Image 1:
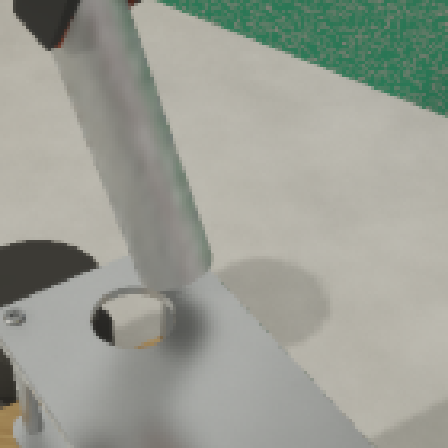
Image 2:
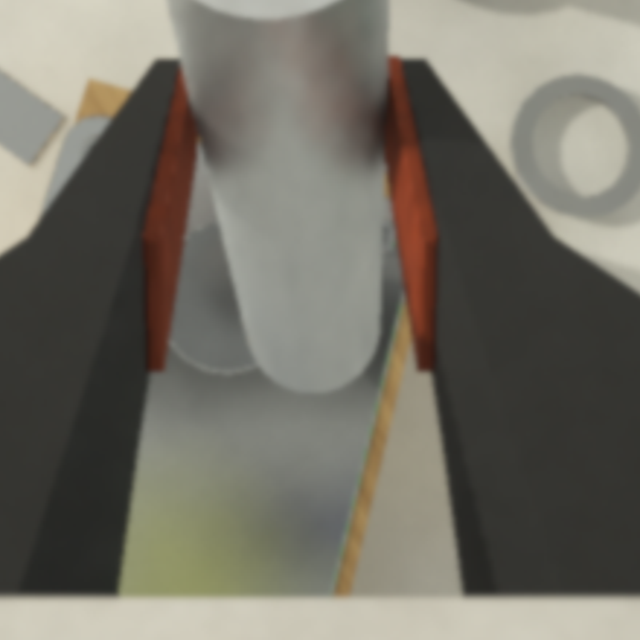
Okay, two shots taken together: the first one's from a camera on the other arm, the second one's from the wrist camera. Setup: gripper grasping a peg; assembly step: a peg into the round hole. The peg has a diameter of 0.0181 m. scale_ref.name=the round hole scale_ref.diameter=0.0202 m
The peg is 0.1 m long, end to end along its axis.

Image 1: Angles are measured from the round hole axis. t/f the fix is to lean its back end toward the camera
true
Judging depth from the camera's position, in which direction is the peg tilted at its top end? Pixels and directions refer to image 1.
Away from the camera's position
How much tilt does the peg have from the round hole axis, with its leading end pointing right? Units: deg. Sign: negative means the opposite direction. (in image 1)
16
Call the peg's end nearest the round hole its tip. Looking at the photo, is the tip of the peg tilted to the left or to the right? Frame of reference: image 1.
To the right.
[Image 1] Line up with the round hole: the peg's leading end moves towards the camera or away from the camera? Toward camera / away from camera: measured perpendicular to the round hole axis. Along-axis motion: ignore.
towards
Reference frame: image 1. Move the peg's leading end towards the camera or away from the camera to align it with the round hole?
towards
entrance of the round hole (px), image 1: (133, 316)
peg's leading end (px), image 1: (176, 267)
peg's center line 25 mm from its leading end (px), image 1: (142, 175)
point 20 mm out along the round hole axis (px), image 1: (129, 254)
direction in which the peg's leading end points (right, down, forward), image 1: [0.28, 0.80, 0.53]
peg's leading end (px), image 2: (312, 322)
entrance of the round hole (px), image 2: (227, 296)
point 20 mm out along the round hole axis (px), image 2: (219, 305)
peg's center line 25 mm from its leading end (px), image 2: (306, 258)
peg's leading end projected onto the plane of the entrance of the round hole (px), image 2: (311, 317)
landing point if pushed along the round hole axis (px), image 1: (176, 295)
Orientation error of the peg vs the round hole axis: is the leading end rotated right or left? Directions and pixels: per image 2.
right
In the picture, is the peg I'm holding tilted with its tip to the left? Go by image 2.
No
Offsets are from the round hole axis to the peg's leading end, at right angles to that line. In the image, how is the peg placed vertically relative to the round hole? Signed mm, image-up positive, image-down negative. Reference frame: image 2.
-3 mm
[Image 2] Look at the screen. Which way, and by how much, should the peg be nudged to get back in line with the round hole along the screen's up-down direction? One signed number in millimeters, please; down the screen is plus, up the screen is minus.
-3 mm
